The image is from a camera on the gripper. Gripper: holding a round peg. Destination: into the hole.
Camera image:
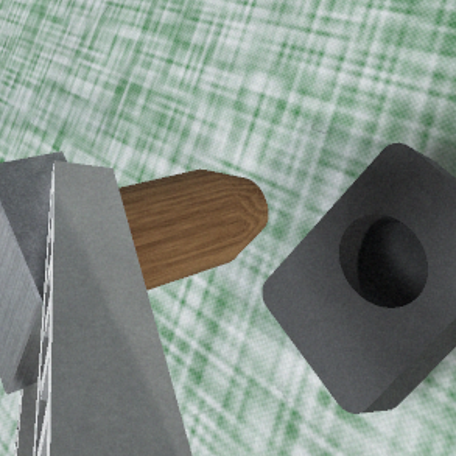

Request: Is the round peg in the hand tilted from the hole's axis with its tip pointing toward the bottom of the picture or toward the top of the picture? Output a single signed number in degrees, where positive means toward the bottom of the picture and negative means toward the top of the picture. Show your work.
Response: Tip at [248, 204]
50 mm back along its center line: [63, 257]
If it were straight, that would be at [109, 163]
The difference has a component of 106.9 px toward the bottom of the picture
At about 5.55 px/mm, that's 106.9 / 5.55 = 19.3 mm
Its rear end leans asin(19.3 / 50) = 23° that way, so its tip points toward the top of the picture
Answer: -23
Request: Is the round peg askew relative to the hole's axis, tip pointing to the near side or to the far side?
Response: Near side
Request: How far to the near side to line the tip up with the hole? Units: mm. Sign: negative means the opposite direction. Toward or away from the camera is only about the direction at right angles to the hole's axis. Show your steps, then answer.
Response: Tip at [248, 204], hole at [381, 259]
Gap along the axis ≈ 39.6 mm
Pushed straight in, it lands at [324, 226]
Its miss has a component of 61.1 px to the far side
Scale that way ≈ 3.95 px/mm
Offset = 61.1 / 3.95 = 15.5 mm
Answer: 15.5
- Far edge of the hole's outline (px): [339, 247]
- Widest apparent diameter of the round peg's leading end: 57 px
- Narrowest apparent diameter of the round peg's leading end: 34 px
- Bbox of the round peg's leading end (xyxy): [230, 177, 268, 231]
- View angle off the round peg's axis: 49 deg
